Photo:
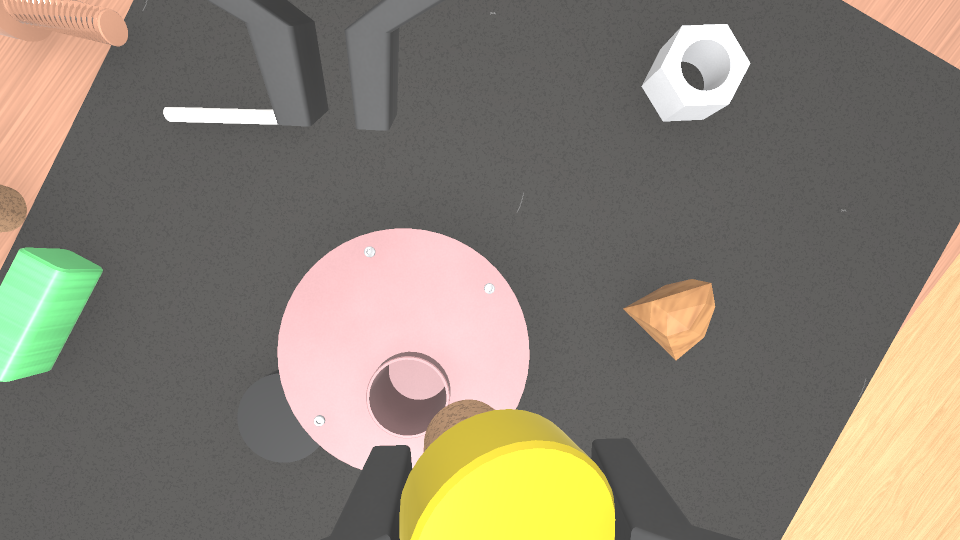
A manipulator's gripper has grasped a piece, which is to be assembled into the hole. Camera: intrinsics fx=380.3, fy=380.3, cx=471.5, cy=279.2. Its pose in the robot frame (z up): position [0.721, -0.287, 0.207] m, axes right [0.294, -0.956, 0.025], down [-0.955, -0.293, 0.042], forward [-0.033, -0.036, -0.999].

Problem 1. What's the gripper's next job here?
Swing the piece's tail end 15.1° left, pivoting on its leading end. Move the piece 21.6 mm left and 7.6 mm to the far side. Then push it straight in.
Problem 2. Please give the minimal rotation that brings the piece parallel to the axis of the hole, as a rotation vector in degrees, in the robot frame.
[-15, 0, 0]
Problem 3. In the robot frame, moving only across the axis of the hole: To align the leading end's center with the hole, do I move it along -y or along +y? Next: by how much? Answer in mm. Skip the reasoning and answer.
+y, 20.8 mm
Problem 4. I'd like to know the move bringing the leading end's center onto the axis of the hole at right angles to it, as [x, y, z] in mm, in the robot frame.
[-9.6, 20.8, 0.0]
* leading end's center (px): (464, 438)
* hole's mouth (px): (407, 397)
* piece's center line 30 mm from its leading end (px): (499, 509)
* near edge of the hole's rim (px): (415, 360)
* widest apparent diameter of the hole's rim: 77 px
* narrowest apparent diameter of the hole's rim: 75 px
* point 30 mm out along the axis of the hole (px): (394, 430)
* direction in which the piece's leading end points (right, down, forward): [-0.28, -0.11, 0.95]
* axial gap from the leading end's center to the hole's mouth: 43.3 mm
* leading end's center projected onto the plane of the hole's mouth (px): (463, 389)
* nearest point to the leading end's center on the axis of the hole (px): (386, 450)
